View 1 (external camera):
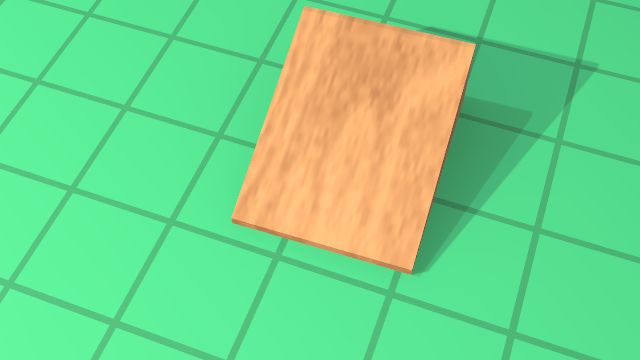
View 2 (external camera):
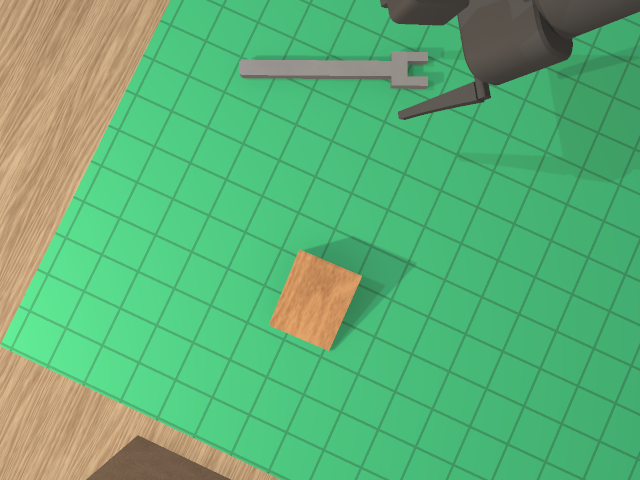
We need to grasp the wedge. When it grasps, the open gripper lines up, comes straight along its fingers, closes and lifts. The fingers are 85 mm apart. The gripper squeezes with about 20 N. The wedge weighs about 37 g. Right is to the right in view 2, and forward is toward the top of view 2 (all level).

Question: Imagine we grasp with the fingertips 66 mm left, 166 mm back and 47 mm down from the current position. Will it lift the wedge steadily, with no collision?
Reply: No
